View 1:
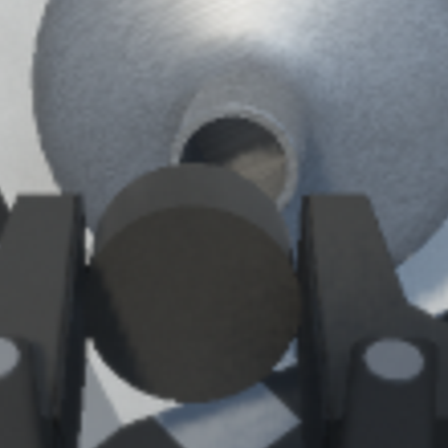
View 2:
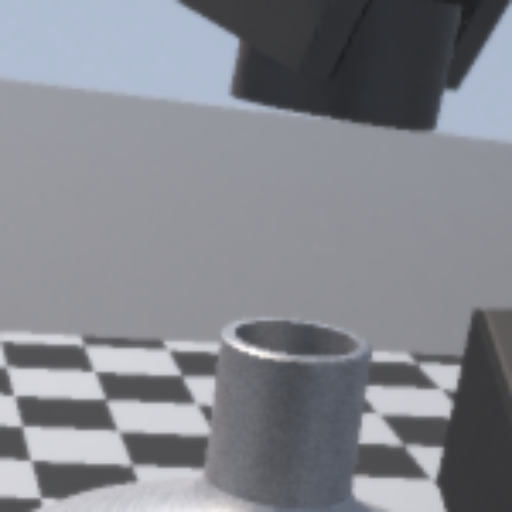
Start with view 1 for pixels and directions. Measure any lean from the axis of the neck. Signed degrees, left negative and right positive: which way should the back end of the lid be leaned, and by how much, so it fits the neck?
-7°

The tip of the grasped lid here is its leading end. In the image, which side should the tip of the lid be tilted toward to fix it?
Right

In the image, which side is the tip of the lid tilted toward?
Left

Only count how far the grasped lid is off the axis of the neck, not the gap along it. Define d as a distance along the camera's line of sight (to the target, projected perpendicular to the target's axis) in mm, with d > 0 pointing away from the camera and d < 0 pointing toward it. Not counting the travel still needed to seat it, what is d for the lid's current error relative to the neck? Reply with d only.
2.0

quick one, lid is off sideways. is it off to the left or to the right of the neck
to the left
